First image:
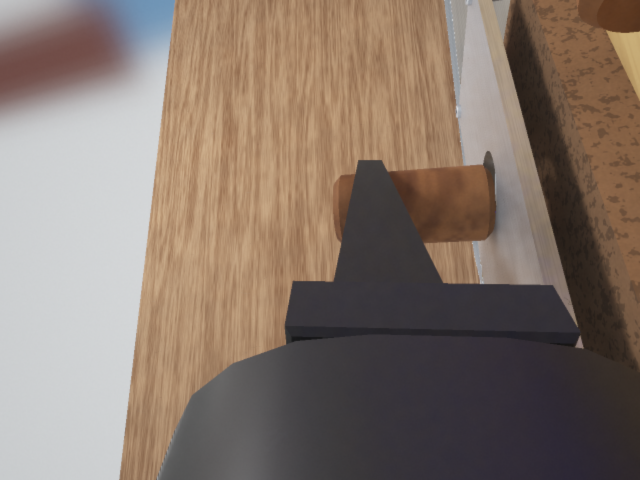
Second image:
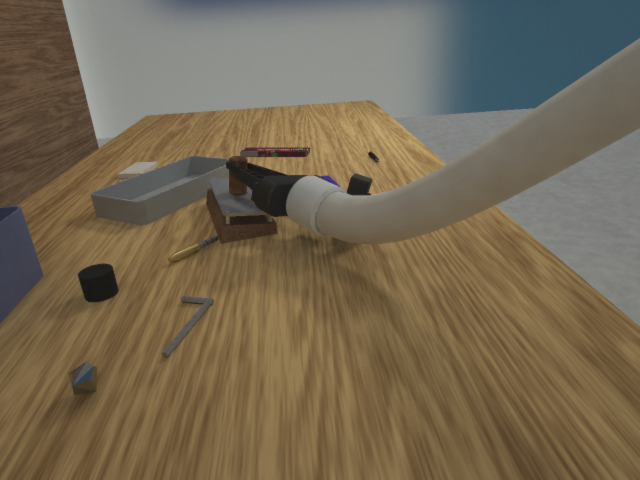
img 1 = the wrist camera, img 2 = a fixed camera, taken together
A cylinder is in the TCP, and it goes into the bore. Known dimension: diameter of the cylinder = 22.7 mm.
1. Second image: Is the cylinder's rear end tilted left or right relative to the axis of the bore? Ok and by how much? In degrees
0°
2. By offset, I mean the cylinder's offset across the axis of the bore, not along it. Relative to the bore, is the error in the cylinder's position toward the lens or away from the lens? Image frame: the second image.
Toward the lens
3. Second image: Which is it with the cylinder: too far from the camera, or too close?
Too close to the camera, 3.9 mm.
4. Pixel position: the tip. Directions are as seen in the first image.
[489, 202]
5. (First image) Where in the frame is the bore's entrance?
[488, 189]
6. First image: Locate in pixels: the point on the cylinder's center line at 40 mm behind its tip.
[355, 210]
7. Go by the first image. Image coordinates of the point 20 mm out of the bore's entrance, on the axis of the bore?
[420, 194]
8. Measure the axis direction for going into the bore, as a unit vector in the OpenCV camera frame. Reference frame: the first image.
[0.98, -0.05, -0.19]
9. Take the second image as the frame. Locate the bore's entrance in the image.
[238, 192]
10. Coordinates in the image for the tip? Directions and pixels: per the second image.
[238, 192]
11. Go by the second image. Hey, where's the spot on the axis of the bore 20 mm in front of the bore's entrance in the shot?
[238, 177]
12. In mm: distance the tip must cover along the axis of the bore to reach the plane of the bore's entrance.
0.2 mm
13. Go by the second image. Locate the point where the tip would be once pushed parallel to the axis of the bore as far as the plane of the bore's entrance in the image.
[238, 193]
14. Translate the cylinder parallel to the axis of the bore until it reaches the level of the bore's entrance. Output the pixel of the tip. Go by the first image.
[489, 202]
